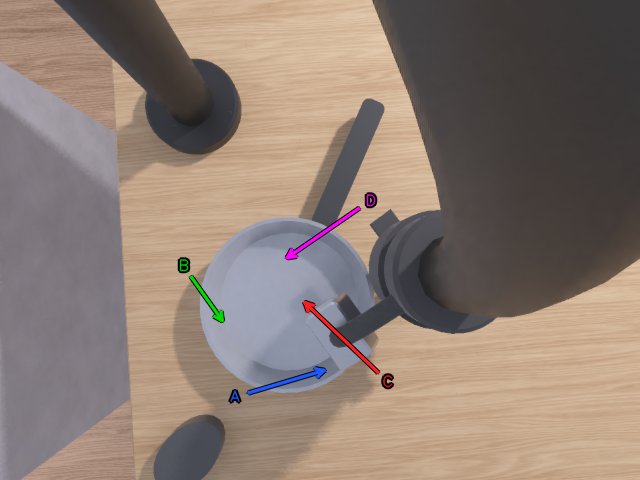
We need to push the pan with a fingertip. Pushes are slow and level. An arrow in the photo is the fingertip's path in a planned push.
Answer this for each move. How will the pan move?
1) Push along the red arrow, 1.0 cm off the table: It slides along with almost no turn.
